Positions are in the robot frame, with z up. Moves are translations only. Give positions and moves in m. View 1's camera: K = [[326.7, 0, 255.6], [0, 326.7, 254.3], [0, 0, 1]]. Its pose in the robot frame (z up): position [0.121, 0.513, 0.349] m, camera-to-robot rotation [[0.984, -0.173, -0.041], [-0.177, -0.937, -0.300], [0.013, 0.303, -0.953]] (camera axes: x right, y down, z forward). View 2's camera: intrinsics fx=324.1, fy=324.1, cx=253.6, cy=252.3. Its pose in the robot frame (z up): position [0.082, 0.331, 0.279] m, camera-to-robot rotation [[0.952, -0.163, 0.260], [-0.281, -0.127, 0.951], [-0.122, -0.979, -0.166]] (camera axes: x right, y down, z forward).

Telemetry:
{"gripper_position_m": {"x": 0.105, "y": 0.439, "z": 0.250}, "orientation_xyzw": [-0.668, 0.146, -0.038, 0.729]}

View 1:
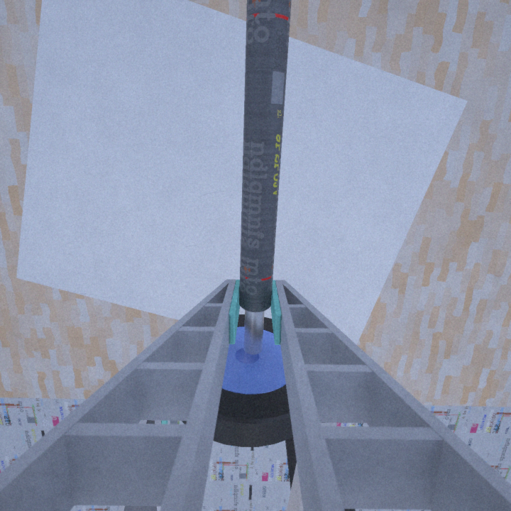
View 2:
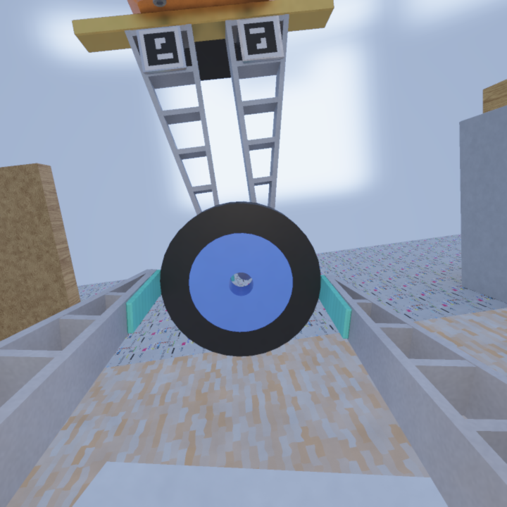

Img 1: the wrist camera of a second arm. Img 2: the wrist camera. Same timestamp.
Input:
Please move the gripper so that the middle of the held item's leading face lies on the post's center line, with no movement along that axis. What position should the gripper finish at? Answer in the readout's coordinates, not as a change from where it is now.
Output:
{"x": 0.107, "y": 0.439, "z": 0.250}
